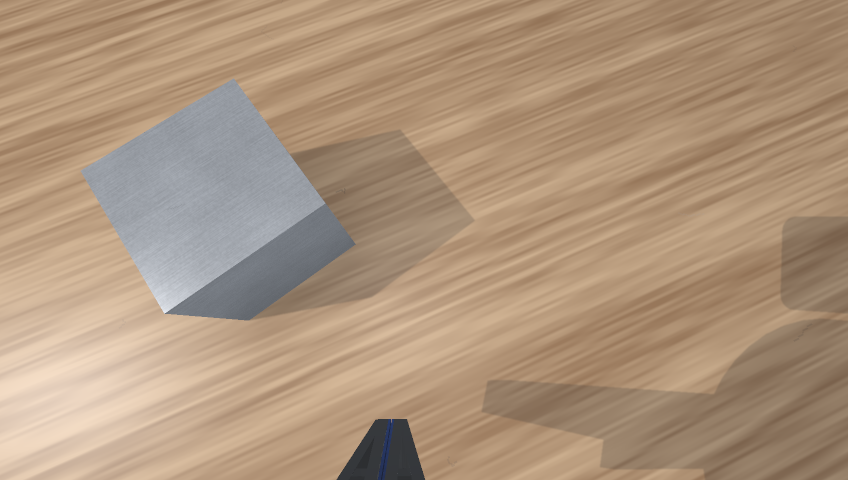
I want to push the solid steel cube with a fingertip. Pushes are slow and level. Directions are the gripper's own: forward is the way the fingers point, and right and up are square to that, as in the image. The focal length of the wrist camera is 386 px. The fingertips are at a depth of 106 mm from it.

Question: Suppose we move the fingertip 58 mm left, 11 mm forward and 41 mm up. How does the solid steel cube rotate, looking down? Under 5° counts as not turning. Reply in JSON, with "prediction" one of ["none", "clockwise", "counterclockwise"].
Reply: {"prediction": "clockwise"}

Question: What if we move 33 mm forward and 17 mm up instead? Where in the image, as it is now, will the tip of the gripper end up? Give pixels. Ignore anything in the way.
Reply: (398, 343)

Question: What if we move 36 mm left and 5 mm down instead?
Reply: (258, 456)

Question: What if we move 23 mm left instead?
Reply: (309, 439)
